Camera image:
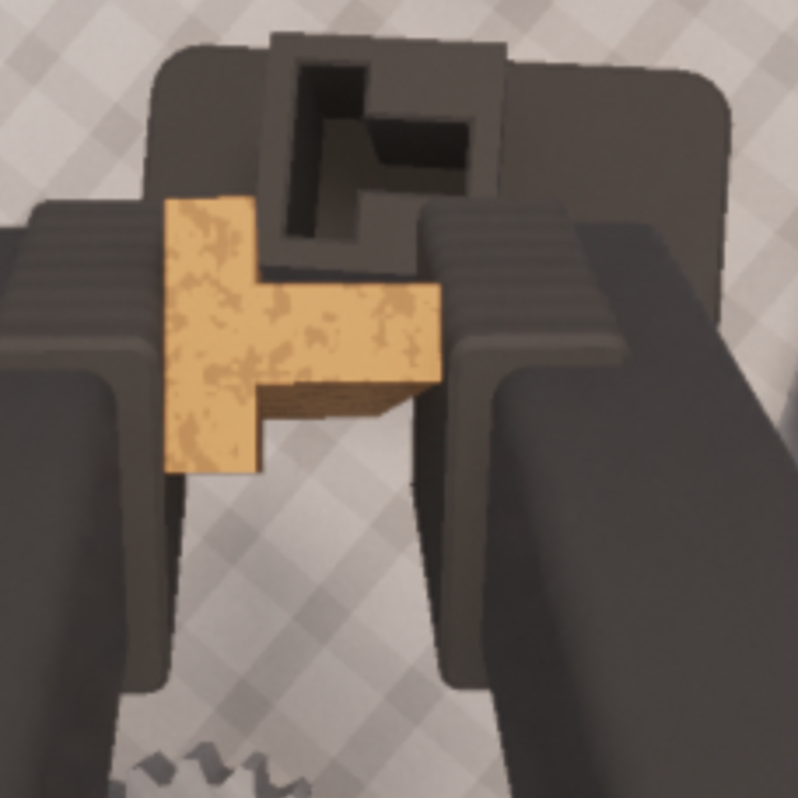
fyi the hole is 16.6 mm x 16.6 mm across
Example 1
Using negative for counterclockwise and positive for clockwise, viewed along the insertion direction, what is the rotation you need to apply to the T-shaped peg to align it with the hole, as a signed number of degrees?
+5.0°
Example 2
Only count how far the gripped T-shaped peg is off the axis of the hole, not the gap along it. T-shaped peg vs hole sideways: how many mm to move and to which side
7.3 mm, right
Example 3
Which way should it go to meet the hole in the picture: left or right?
Right
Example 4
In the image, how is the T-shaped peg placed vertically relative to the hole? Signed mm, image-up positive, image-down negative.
-22.6 mm
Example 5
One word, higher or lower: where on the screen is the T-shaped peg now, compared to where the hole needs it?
lower
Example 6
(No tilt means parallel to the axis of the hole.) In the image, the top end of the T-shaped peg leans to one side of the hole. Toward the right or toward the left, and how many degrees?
Toward the right, 7.0°
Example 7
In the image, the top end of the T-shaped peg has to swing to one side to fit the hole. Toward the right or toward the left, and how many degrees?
Toward the left, 7.0°
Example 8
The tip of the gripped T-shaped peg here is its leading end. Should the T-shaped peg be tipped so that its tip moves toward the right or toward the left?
Its tip should move toward the right.
